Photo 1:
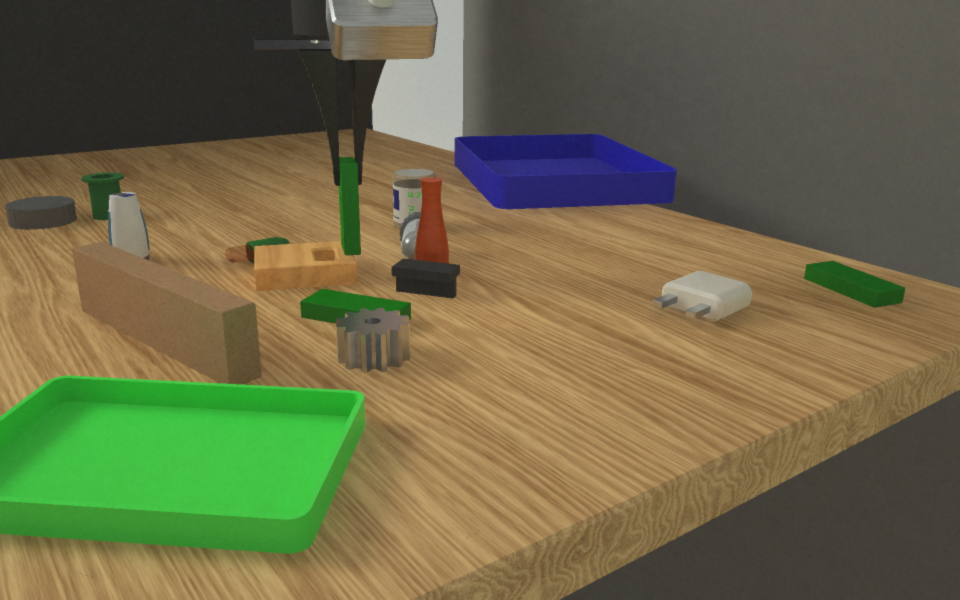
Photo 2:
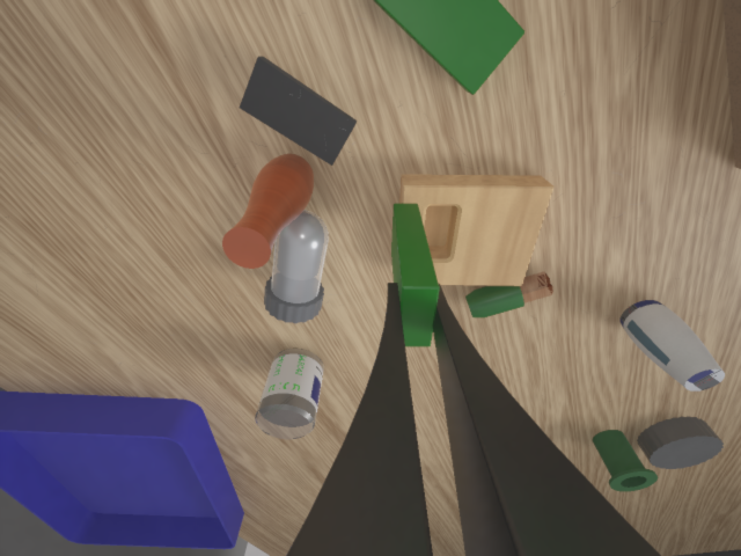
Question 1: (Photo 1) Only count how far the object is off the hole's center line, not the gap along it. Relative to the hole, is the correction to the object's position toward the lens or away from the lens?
Away from the lens
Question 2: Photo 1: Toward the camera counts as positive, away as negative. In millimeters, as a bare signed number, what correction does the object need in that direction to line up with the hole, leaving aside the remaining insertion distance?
-3
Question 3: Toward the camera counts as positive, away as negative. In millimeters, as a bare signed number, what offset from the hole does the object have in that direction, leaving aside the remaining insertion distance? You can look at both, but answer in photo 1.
3
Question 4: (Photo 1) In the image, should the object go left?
Yes
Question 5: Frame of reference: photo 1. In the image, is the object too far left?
No
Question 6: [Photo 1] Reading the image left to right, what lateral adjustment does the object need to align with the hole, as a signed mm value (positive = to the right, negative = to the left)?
-17 mm
